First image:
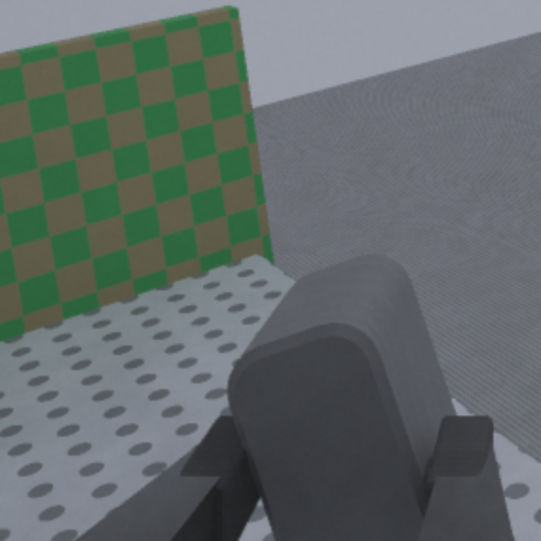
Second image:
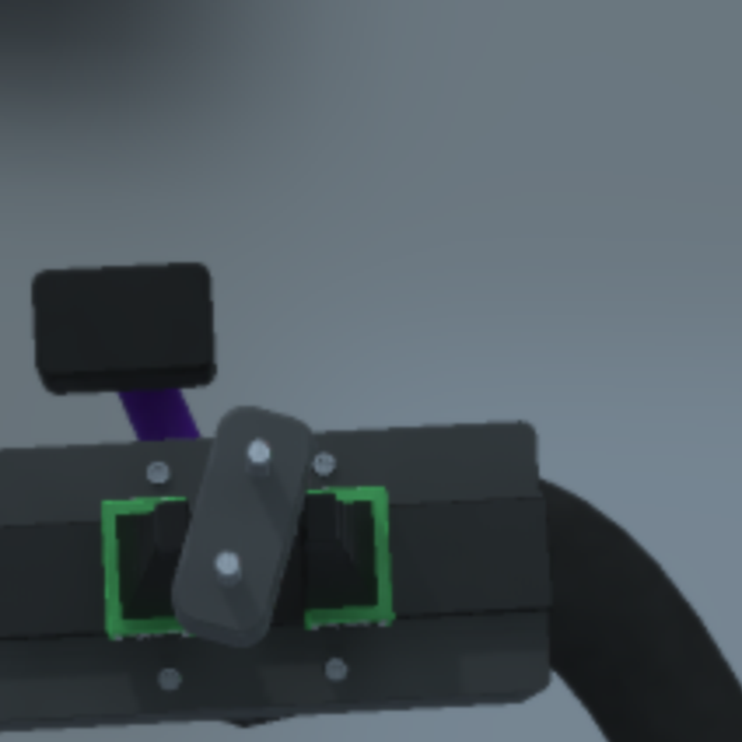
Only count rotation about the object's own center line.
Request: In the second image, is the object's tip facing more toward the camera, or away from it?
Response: Toward
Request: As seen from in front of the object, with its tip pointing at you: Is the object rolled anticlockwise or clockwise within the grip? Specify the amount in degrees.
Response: 18.9 degrees clockwise
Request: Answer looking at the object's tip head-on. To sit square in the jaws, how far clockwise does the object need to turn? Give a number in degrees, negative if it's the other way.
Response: -18.9
